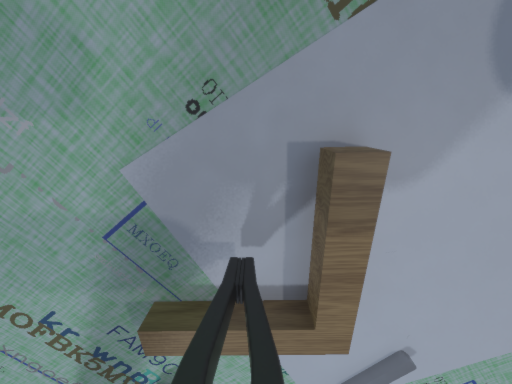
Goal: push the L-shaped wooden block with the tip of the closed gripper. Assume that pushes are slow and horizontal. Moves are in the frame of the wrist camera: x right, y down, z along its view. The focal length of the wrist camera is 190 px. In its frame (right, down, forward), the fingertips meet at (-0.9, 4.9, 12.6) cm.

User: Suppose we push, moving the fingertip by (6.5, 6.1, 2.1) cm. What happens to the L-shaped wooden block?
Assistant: It slides along with almost no turn.
